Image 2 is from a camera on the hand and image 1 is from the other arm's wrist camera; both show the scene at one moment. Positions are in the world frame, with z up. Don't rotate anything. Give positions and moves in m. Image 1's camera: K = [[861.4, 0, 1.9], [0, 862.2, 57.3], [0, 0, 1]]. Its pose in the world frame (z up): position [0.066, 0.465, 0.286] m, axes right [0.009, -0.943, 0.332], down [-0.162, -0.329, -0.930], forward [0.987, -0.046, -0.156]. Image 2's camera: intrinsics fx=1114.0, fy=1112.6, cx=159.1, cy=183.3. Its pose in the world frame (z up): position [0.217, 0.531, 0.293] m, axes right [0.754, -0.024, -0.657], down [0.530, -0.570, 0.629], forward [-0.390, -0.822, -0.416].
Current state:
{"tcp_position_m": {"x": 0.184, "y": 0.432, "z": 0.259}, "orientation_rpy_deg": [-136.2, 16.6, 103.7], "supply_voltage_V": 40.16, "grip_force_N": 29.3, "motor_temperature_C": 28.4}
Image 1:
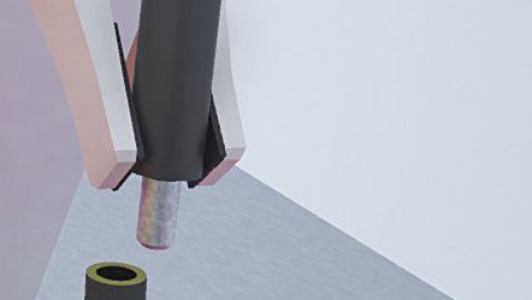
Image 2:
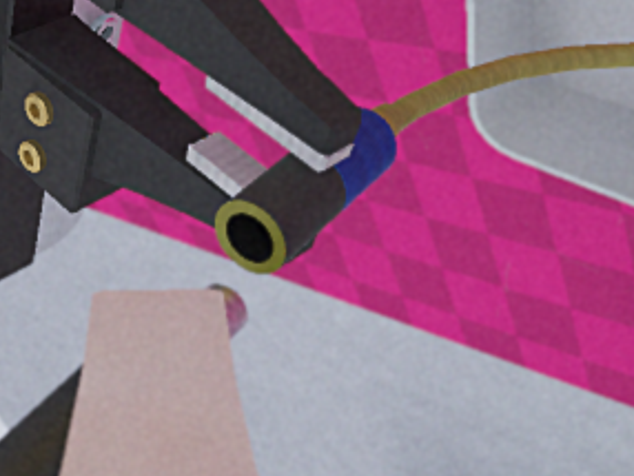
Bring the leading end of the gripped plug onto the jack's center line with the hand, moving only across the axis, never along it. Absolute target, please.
{"x": 0.182, "y": 0.437, "z": 0.257}

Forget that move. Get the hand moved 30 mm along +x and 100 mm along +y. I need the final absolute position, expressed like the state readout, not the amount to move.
{"x": 0.214, "y": 0.532, "z": 0.259}
